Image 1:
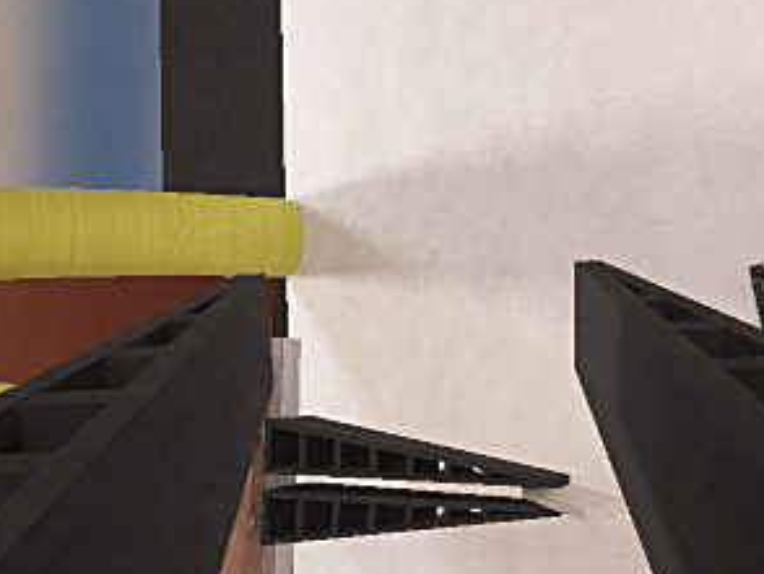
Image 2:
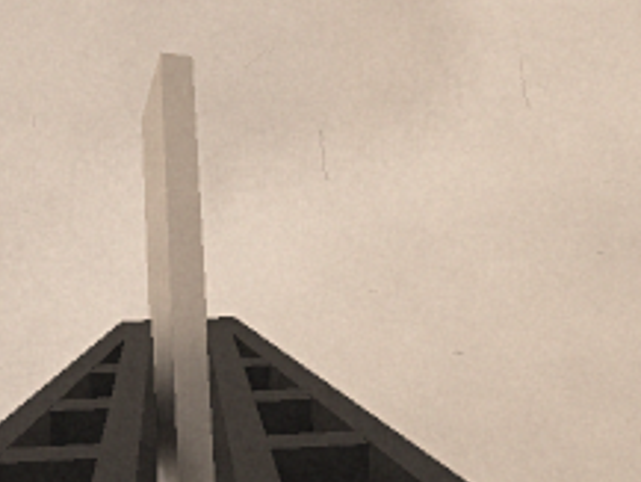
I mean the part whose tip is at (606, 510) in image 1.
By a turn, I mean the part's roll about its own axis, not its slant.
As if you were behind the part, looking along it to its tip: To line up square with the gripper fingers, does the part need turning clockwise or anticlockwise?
anticlockwise

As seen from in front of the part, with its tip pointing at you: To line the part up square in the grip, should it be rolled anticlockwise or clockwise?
clockwise

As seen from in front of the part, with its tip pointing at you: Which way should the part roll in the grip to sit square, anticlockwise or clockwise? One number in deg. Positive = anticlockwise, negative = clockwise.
-12

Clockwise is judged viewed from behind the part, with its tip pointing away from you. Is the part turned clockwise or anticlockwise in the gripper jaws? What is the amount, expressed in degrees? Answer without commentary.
clockwise, 12°
